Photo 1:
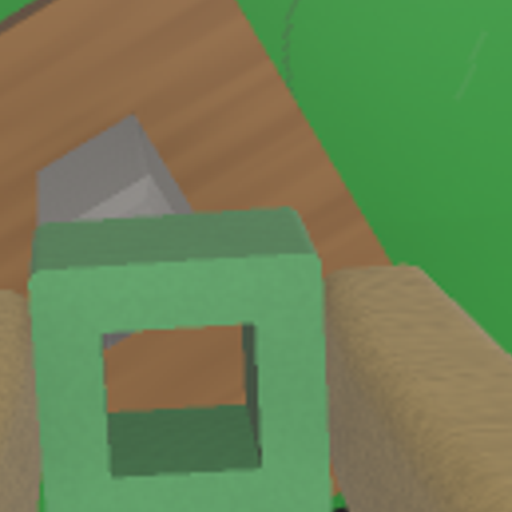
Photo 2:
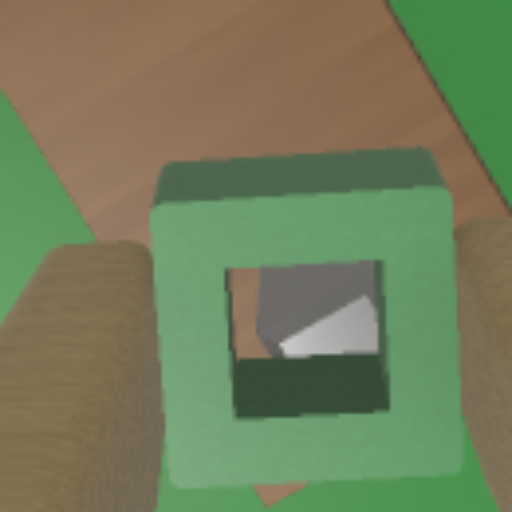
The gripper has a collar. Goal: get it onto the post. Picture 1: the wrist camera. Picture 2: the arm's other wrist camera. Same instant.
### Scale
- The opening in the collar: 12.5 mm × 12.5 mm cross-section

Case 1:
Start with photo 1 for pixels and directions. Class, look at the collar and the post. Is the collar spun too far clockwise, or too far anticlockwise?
clockwise

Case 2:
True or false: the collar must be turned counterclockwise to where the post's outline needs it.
True

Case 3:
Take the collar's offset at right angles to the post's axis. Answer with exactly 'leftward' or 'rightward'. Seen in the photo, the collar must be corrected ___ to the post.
leftward

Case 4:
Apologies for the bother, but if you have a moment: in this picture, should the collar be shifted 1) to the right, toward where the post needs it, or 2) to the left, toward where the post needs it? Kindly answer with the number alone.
2

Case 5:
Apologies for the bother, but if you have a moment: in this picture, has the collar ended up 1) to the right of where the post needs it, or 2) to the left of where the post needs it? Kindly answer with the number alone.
1

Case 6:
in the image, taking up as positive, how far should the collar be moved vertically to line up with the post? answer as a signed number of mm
+6.8 mm

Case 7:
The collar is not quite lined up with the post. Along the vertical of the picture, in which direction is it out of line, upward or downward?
Downward
